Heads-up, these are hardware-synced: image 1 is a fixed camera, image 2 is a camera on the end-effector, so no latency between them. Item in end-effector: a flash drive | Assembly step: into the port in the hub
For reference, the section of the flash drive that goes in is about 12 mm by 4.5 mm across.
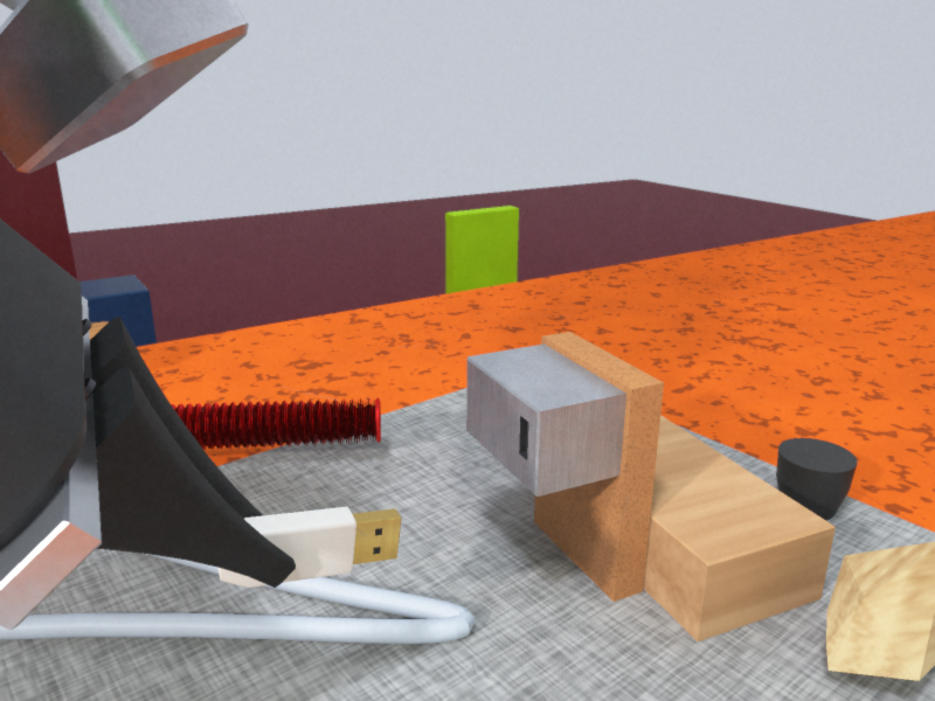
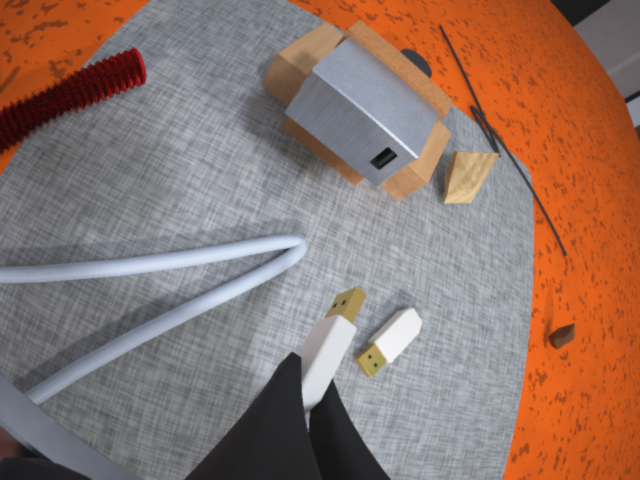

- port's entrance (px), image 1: (523, 438)
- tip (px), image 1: (396, 533)
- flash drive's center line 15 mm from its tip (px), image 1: (338, 541)
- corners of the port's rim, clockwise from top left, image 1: (520, 415), (528, 422), (527, 461), (519, 453)
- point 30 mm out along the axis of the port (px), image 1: (428, 459)
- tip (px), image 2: (351, 294)
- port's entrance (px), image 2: (383, 158)
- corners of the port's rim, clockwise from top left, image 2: (368, 162), (387, 146), (398, 155), (378, 170)
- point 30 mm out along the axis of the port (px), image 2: (347, 218)
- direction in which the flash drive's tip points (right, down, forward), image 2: [0.45, -0.69, 0.57]
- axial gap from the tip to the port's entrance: 0.0457 m
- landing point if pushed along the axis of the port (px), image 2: (401, 197)
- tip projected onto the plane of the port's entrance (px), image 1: (552, 493)
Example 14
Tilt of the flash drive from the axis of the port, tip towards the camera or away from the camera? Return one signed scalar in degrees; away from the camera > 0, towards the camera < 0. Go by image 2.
7
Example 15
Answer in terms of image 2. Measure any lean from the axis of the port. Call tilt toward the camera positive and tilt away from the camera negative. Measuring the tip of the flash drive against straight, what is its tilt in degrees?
-7°
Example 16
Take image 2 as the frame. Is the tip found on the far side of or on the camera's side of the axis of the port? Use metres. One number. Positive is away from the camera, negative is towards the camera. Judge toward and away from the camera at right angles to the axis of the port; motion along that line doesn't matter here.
0.0140
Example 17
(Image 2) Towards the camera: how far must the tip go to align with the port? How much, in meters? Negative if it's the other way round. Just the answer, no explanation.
0.0140
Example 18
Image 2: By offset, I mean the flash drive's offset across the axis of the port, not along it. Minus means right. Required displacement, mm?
13.0 mm
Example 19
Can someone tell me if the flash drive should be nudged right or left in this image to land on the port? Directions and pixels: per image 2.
It should be nudged left.
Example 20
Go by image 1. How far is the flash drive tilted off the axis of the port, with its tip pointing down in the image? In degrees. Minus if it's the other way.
7
